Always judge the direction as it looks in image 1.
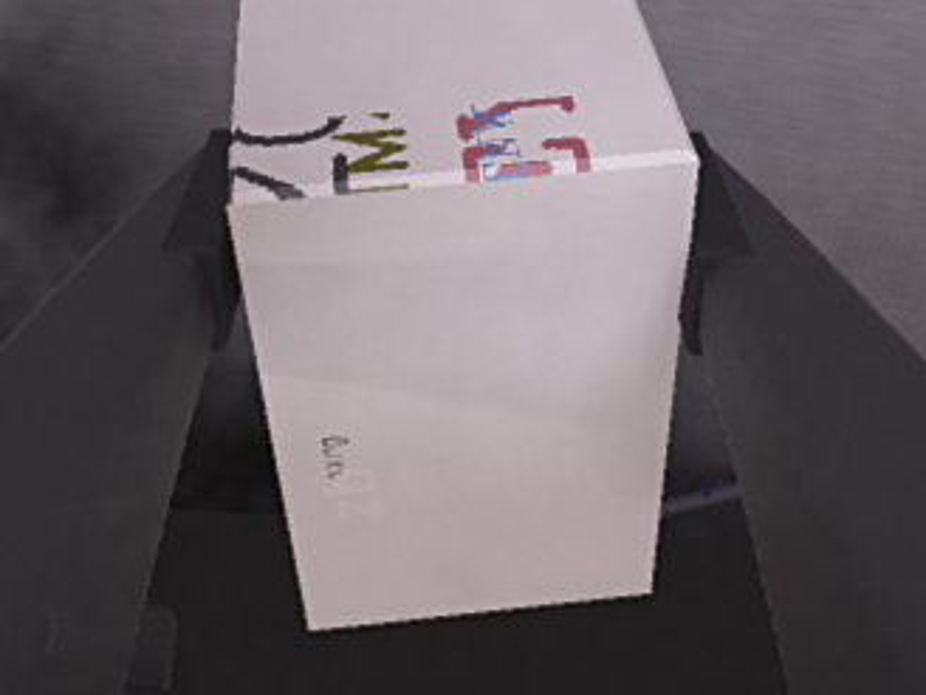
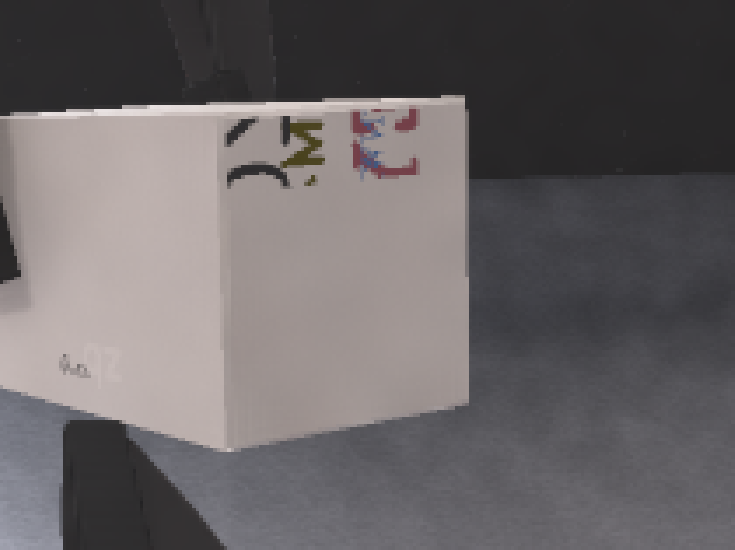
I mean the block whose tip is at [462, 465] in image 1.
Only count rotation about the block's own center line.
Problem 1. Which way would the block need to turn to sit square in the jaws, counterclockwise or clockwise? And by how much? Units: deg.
Clockwise, 6.1°
